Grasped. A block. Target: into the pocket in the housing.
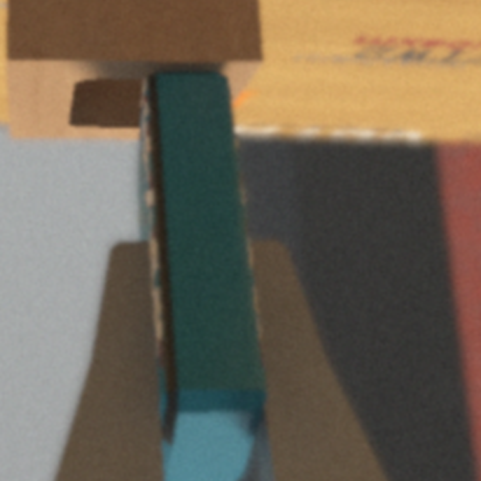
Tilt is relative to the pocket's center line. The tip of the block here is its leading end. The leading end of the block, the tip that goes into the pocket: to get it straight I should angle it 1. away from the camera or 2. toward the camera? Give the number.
2
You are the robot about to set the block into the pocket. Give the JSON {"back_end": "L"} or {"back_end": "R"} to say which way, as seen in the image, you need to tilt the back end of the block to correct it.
{"back_end": "L"}
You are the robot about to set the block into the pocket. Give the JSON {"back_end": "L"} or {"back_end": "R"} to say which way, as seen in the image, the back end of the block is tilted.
{"back_end": "R"}
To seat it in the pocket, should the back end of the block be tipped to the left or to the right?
left
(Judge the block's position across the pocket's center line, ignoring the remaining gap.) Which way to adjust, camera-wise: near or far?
Far.
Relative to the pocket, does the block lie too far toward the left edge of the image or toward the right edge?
It lies too far toward the right edge.
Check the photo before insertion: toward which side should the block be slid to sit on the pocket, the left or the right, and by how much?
The left, 4 mm
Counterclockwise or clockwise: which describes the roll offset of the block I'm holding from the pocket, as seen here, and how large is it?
Counterclockwise, 2°.
